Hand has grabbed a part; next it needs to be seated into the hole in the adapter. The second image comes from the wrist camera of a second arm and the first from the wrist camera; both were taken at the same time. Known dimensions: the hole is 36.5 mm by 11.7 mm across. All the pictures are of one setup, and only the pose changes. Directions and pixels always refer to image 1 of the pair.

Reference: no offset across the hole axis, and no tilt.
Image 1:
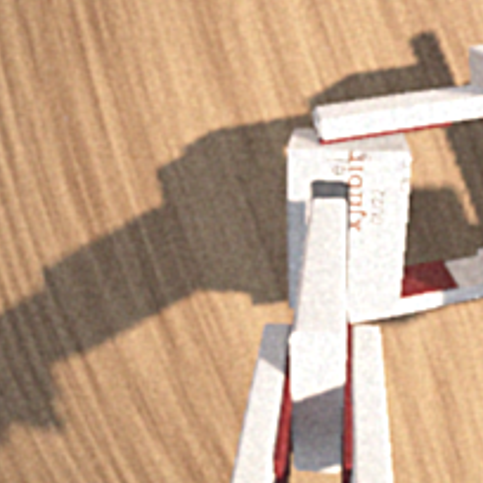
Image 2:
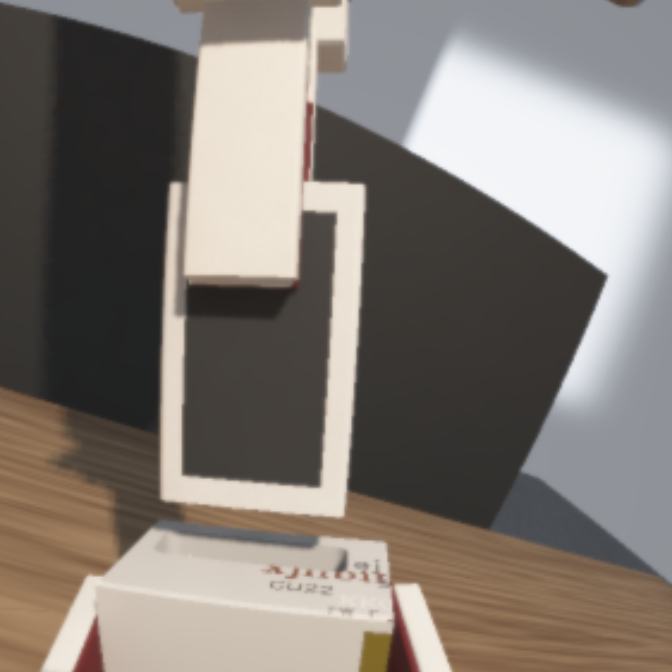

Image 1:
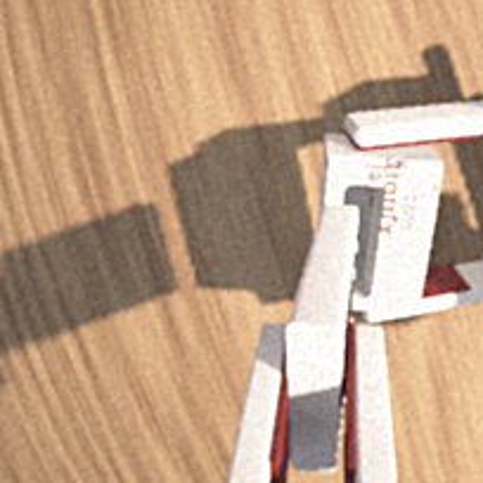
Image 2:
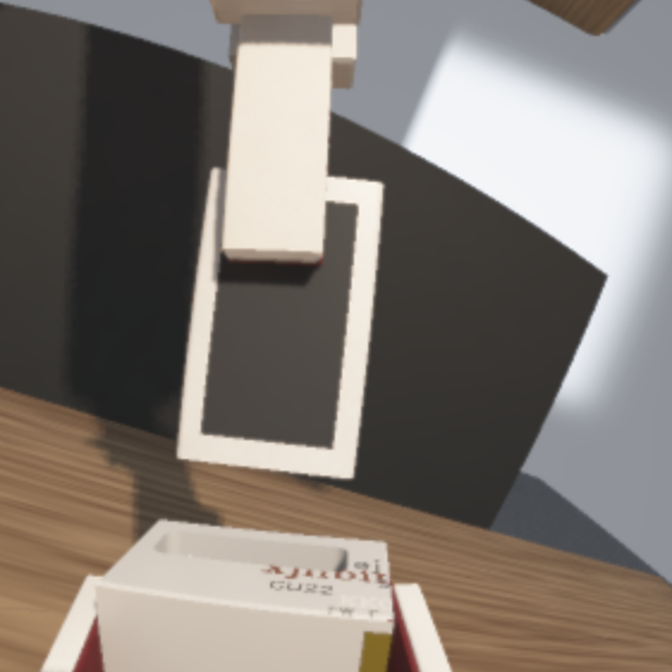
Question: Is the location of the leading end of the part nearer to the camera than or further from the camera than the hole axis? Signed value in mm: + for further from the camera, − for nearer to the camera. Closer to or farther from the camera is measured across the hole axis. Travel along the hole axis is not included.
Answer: -2

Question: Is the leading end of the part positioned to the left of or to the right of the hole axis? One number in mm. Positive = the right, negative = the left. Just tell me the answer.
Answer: -6

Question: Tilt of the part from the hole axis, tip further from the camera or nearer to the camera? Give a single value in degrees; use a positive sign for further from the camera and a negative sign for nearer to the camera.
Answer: 4

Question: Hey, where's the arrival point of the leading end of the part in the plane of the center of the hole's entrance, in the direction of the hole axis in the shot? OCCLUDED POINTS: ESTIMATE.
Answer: x=335, y=240

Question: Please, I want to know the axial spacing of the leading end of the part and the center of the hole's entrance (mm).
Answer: 15
